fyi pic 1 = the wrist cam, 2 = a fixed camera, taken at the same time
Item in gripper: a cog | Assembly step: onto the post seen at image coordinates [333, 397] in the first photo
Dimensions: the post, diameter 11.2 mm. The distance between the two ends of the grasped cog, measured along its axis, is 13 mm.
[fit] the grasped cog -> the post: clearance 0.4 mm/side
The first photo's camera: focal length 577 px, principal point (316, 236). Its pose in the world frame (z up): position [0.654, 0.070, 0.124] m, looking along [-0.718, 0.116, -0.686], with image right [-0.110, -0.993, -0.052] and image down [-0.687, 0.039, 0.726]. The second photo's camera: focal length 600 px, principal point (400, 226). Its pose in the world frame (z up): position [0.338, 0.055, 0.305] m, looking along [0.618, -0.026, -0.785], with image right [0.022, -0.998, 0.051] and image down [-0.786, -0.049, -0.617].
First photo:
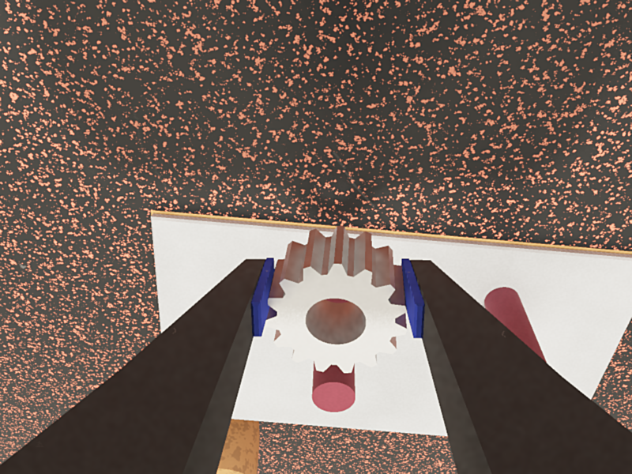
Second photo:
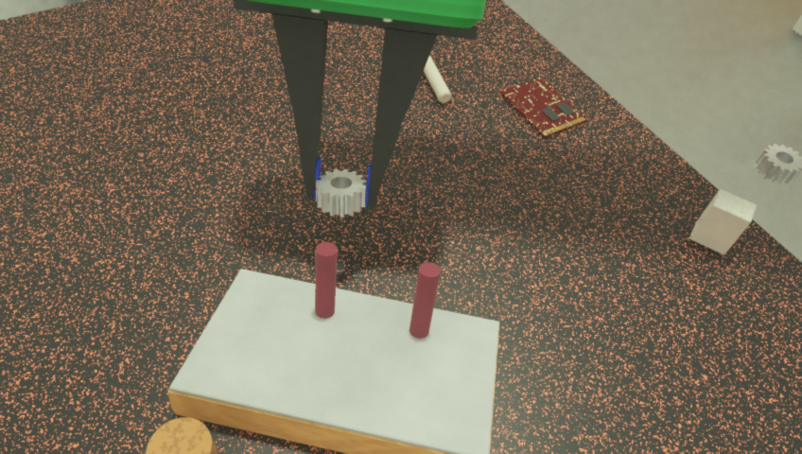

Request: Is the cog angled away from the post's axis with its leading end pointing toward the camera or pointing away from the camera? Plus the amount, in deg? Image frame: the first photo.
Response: 0°
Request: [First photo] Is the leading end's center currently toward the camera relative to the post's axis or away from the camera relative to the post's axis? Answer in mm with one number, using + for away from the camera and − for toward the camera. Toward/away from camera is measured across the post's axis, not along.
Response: -39.0
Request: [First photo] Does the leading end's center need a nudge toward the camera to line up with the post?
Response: no
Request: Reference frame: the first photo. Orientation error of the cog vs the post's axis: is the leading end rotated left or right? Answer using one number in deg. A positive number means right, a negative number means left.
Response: 3
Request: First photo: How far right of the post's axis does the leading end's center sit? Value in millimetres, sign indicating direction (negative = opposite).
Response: 1.0
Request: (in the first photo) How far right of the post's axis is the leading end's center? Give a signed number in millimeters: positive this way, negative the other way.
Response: 1.0
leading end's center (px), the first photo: (338, 281)
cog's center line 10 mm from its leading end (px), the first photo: (336, 311)
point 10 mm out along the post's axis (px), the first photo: (333, 429)
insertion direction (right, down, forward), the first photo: [0.03, -0.54, 0.84]
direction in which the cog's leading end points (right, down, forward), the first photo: [0.08, -0.54, 0.84]
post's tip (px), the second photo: (326, 249)
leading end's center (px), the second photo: (341, 202)
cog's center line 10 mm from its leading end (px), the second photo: (341, 187)
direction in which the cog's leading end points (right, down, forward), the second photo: [-0.05, 0.79, 0.61]
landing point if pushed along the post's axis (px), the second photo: (341, 205)
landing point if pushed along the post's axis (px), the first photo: (338, 274)
